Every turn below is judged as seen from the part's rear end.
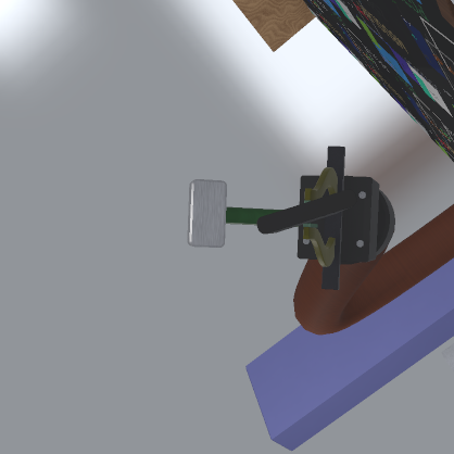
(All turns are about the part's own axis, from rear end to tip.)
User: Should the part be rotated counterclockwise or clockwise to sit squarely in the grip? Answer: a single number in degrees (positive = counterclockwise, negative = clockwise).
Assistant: 20
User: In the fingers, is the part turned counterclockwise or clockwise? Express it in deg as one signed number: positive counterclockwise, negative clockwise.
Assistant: -20
